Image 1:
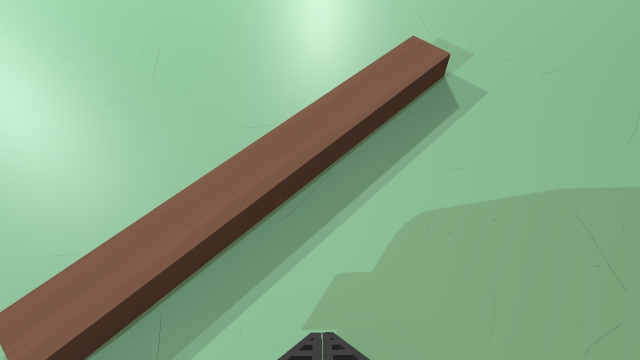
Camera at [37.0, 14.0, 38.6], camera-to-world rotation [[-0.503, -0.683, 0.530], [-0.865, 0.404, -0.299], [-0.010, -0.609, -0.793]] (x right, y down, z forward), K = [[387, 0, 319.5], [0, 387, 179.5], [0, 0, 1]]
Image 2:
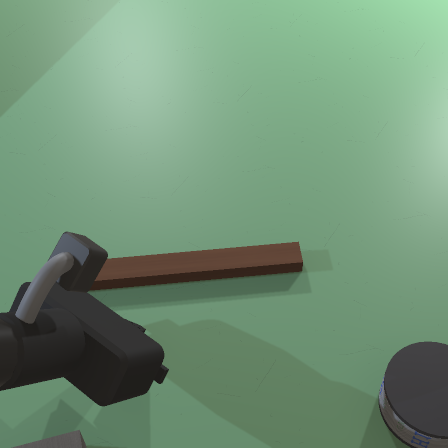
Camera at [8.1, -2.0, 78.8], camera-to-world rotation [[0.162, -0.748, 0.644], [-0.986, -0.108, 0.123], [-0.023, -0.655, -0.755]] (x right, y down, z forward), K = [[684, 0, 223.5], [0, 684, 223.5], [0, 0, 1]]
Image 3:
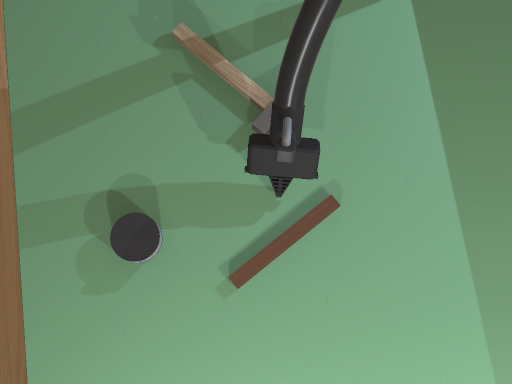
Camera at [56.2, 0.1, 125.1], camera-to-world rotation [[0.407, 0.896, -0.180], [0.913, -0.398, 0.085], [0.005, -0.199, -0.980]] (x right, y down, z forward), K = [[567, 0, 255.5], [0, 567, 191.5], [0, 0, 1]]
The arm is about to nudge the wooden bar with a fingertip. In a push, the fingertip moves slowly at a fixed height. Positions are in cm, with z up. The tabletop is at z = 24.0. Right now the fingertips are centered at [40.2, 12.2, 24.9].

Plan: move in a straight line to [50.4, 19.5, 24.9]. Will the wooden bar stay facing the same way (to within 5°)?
No

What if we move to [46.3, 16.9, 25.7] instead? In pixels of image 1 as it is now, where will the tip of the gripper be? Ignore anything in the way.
[128, 251]

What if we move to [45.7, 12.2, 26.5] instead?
[247, 197]

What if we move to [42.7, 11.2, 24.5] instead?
[312, 271]
